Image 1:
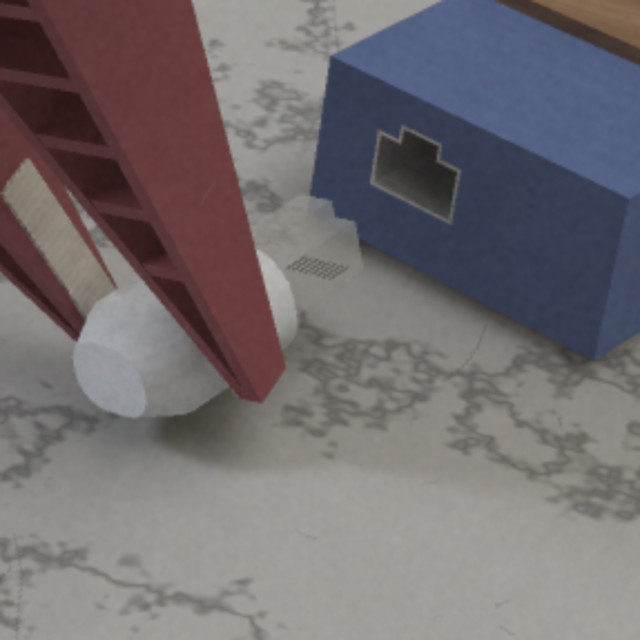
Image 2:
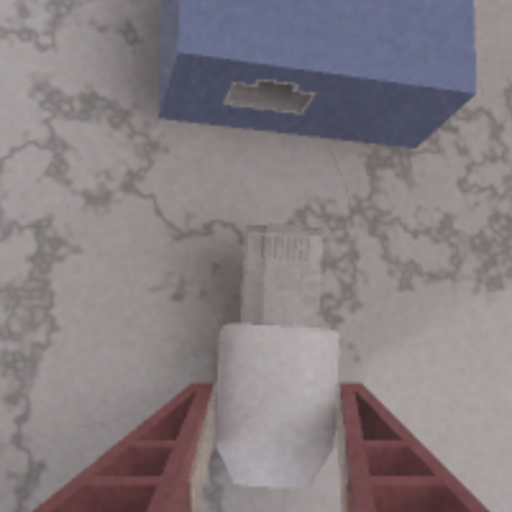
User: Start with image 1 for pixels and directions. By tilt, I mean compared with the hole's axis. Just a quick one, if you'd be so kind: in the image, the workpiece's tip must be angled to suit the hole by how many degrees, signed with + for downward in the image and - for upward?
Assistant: +4°

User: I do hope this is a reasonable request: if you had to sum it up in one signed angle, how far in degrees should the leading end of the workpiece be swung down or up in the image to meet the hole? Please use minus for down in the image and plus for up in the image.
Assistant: -4°

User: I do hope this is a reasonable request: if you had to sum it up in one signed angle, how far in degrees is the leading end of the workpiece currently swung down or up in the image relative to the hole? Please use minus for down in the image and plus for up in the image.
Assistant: +4°

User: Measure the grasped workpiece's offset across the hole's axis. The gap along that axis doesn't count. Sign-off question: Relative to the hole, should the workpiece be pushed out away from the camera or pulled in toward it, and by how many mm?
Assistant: Out away from the camera, 2.4 mm

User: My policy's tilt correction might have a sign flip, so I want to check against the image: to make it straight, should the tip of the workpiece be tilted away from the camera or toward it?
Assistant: The tip should be tilted away from the camera.

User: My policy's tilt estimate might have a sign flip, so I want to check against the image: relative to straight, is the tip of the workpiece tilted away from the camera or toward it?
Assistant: The tip is tilted toward the camera.

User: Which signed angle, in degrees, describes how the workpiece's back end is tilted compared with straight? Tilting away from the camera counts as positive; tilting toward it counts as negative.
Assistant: +6°

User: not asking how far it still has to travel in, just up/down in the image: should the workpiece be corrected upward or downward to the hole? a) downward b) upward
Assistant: b

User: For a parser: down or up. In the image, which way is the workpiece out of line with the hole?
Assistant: down

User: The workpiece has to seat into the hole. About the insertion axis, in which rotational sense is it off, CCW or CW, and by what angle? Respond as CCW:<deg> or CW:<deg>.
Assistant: CCW:16

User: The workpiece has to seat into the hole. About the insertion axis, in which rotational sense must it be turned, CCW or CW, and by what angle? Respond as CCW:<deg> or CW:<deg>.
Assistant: CW:16

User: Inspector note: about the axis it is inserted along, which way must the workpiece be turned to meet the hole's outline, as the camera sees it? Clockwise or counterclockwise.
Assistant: clockwise
